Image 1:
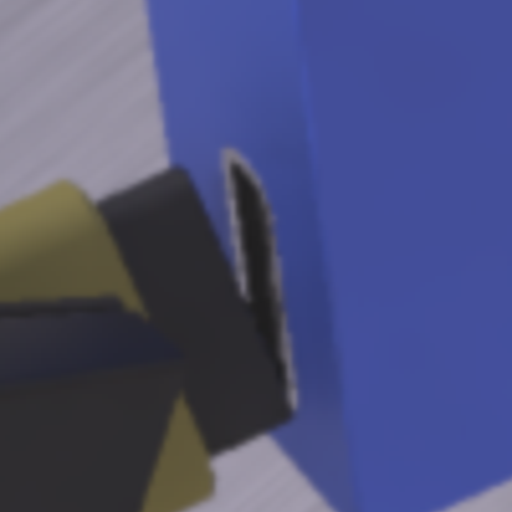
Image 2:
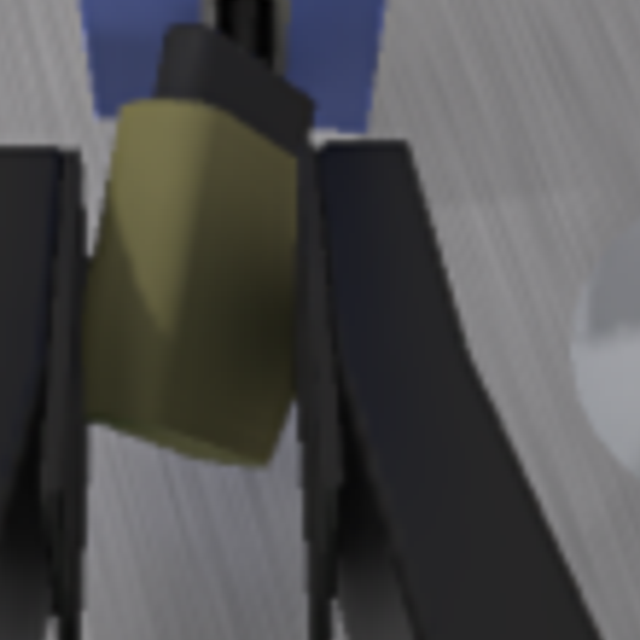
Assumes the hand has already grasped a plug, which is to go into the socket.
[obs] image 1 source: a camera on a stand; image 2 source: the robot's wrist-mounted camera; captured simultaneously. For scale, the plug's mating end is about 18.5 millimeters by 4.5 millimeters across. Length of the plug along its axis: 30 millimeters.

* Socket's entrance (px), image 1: [260, 280]
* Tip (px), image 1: [237, 291]
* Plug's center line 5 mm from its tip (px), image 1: [168, 324]
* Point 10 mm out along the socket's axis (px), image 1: [125, 339]
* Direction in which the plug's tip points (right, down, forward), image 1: [0.88, -0.43, 0.20]
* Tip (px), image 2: [244, 65]
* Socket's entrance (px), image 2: [244, 45]
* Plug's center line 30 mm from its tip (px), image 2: [177, 442]
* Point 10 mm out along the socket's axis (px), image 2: [236, 161]
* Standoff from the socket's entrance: 1.8 mm
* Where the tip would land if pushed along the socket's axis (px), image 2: [245, 45]
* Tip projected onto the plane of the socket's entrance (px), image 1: [261, 281]
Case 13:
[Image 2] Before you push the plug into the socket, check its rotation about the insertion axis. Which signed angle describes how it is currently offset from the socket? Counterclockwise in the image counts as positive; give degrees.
+30°
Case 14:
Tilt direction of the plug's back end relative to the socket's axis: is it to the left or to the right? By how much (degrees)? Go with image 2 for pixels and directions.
Left, 5 degrees
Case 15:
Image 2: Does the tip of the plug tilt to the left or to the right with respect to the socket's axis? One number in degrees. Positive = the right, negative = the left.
5
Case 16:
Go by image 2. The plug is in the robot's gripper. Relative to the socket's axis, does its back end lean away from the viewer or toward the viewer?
Away
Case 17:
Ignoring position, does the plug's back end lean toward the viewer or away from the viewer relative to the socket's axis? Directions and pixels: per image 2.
Away
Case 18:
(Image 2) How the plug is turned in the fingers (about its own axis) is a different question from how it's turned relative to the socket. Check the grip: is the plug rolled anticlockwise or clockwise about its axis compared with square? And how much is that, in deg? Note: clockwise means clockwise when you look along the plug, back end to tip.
Anticlockwise, 31 degrees
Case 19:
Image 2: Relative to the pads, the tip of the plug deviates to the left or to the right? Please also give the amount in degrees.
Right, 11 degrees
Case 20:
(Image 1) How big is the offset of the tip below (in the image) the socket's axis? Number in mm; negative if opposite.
0.0
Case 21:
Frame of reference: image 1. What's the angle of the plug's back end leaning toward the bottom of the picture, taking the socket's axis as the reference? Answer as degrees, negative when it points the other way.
2
